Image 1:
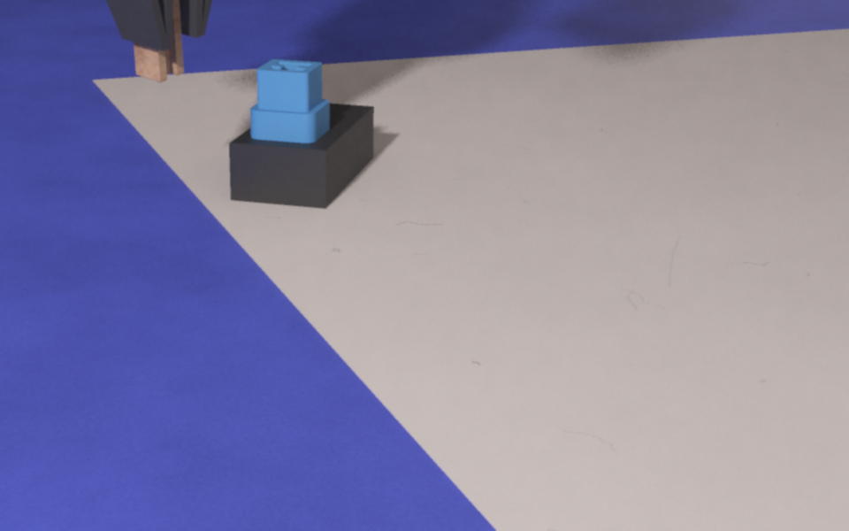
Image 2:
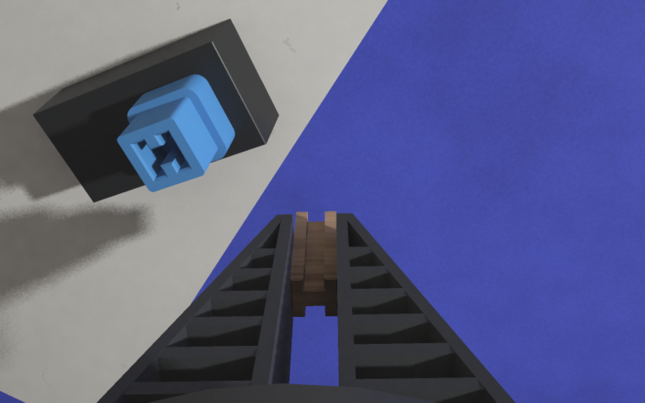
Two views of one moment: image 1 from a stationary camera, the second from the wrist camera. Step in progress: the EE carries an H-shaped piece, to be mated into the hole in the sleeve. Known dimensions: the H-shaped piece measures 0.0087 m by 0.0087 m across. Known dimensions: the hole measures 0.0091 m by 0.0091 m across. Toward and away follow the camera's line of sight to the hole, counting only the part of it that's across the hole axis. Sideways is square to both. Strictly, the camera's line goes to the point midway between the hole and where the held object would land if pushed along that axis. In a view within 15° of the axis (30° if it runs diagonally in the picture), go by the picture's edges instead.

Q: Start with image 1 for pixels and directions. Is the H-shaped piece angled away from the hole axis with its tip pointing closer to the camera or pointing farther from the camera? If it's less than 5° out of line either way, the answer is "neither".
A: Farther
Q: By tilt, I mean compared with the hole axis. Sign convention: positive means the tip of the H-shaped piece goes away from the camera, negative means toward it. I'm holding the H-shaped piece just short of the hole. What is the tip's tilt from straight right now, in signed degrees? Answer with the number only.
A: 9
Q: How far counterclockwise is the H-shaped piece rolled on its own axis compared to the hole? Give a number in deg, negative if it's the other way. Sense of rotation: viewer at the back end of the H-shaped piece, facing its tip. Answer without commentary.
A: -22
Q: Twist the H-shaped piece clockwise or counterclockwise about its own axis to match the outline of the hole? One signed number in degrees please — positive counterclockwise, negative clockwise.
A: 22
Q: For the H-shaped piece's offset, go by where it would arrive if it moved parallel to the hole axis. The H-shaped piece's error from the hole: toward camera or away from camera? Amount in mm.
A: Toward camera, 14 mm.
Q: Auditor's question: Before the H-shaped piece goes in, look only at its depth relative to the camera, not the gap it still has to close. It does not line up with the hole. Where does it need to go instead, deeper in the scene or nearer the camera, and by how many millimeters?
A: Deeper in the scene, 14 mm
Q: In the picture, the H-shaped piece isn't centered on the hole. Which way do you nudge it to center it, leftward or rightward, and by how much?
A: Rightward, 35 mm
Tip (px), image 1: (160, 74)
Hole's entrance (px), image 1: (289, 66)
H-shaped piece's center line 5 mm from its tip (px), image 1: (158, 56)
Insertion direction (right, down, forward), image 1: [-0.02, 0.94, 0.35]
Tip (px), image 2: (316, 228)
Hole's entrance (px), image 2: (160, 156)
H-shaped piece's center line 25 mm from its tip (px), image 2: (314, 293)
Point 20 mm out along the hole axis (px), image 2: (125, 206)
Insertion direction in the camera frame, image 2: [0.14, -0.54, 0.83]
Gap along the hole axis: 1 mm
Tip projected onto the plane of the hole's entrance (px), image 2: (317, 225)
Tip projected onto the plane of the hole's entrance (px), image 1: (160, 78)
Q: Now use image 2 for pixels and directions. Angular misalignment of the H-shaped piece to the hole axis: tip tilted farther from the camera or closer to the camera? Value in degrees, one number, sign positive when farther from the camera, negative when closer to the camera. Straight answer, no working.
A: 8
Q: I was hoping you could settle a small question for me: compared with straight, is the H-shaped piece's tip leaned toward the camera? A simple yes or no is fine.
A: No
